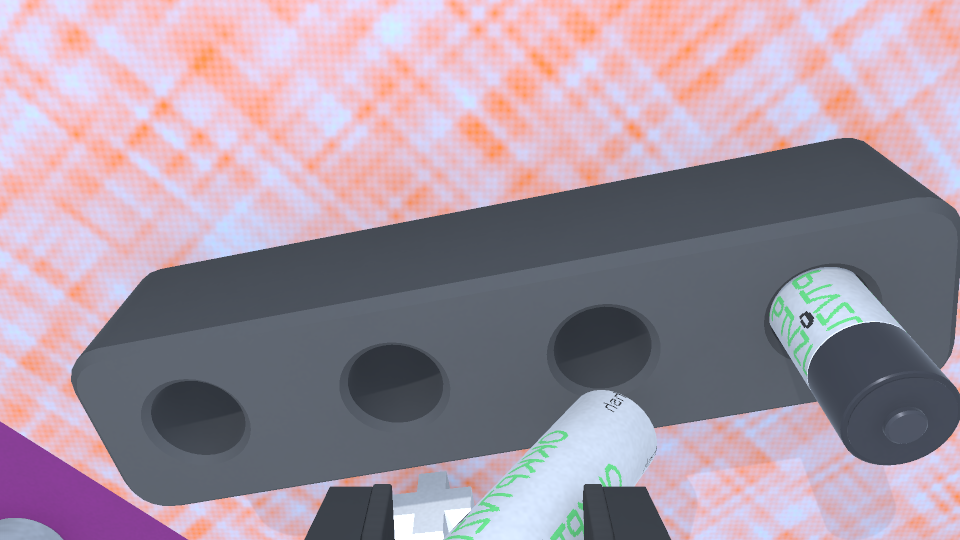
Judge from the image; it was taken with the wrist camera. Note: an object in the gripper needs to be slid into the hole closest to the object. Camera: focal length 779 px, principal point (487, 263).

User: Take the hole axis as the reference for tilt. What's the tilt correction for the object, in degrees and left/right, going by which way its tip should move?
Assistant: 30° left
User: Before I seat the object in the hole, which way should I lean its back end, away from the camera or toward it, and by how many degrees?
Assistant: Away from the camera, by 14 degrees.
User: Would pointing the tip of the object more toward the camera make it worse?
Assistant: No
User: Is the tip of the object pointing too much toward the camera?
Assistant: No
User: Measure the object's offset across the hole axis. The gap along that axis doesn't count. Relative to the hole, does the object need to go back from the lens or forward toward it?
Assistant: Forward toward the lens, 11.1 mm.
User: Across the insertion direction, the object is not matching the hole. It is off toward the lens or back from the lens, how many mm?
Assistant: Back from the lens, 11.1 mm.
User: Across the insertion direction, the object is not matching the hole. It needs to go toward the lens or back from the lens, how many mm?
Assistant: Toward the lens, 11.1 mm.
